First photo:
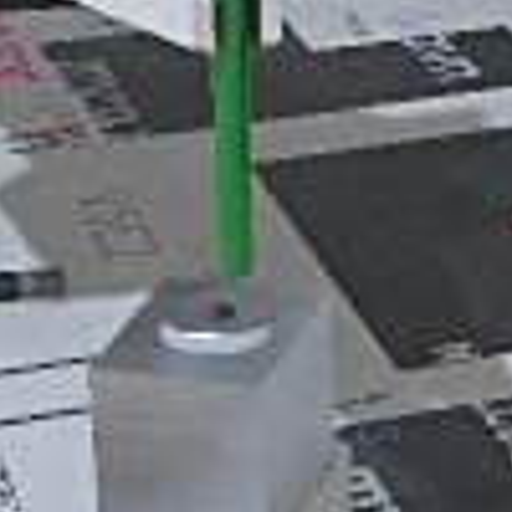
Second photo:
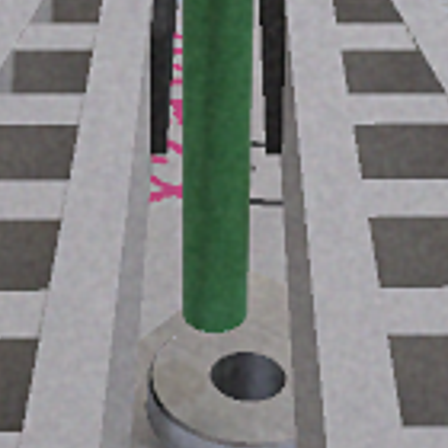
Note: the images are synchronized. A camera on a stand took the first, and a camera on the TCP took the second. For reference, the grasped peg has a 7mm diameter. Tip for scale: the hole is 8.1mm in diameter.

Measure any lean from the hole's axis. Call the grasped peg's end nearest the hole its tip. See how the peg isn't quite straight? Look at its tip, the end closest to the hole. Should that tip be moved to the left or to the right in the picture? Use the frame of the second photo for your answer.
Left
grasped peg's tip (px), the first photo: [235, 273]
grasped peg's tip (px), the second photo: [214, 314]
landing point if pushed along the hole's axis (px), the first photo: [237, 308]
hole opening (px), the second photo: [248, 376]

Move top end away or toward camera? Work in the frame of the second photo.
away

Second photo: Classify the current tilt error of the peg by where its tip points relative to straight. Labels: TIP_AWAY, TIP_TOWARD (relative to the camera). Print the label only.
TIP_AWAY
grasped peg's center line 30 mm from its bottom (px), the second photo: [217, 63]
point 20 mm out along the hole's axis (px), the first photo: [211, 216]
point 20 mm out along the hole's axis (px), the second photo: [263, 208]
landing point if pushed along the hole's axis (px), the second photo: [209, 375]
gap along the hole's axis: 7.4 mm
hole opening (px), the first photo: [216, 312]

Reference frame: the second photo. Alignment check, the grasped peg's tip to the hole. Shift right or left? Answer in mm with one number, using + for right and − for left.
4.1

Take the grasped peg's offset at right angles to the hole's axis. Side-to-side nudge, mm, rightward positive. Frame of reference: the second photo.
4.1 mm
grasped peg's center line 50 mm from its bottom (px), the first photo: [231, 19]
